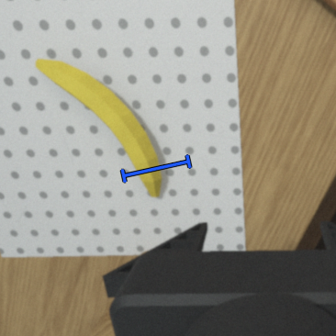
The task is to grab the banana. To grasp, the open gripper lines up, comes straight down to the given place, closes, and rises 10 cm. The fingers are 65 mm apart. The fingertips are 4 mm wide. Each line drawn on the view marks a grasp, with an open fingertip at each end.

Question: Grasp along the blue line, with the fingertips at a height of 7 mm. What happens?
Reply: It's held firmly, and lifts cleanly.
